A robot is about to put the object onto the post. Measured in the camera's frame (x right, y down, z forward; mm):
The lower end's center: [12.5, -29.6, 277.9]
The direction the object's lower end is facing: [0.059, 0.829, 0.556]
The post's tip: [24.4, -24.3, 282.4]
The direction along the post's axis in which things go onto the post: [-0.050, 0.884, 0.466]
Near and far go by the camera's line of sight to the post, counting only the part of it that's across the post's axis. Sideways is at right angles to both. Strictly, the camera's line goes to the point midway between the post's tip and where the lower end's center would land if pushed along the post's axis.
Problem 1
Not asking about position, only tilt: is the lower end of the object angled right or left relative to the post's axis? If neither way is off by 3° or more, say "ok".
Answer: right

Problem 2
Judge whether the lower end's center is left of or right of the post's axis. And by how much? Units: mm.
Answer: 12.0 mm left

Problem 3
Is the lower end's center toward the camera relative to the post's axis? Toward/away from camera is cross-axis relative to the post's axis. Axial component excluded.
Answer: yes

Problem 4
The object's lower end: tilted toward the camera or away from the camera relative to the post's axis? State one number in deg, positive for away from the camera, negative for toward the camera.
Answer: 7
